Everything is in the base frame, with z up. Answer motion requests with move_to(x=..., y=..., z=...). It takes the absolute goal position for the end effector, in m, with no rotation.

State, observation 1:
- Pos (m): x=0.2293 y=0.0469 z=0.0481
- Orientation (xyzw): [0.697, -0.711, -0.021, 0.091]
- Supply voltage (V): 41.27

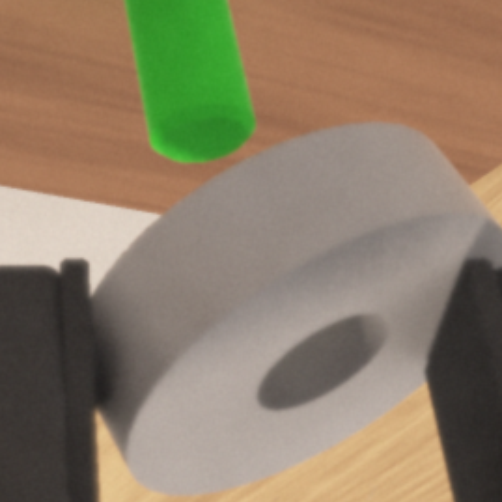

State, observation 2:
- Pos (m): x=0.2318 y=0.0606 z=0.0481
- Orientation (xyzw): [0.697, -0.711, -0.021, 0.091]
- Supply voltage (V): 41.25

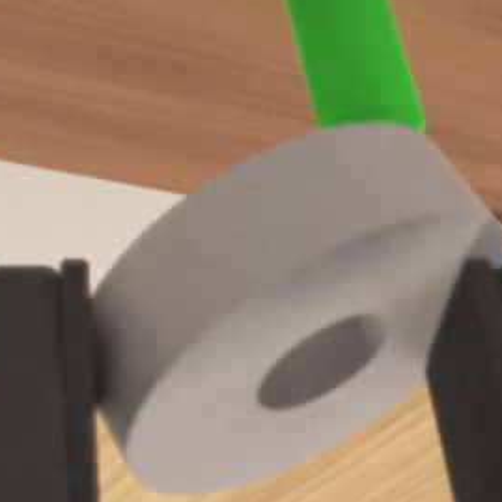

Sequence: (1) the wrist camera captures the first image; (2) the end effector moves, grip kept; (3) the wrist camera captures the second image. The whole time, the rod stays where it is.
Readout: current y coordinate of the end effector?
0.0606

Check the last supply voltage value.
41.25 V

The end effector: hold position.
move_to(x=0.2318, y=0.0606, z=0.0481)
